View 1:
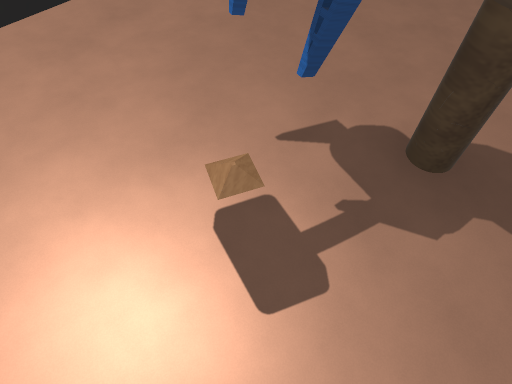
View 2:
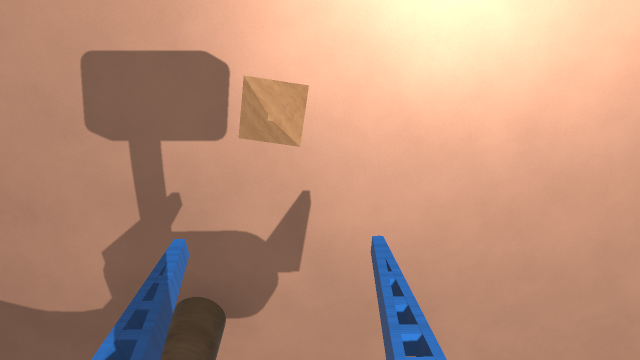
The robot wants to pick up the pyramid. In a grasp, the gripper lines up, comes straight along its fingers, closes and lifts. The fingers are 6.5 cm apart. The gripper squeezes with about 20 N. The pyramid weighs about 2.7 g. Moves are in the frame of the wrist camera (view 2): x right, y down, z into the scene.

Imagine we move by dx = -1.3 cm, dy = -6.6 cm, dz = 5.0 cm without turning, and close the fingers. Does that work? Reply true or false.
false

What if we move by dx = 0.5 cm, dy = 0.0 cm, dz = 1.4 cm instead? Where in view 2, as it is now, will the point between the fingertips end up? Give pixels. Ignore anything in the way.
[297, 239]

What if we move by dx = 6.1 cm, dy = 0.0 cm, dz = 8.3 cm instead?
[403, 221]
